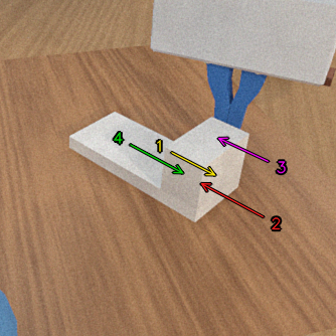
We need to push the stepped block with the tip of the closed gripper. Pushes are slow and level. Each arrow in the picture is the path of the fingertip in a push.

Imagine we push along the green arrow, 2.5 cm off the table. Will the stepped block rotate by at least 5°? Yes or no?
Yes
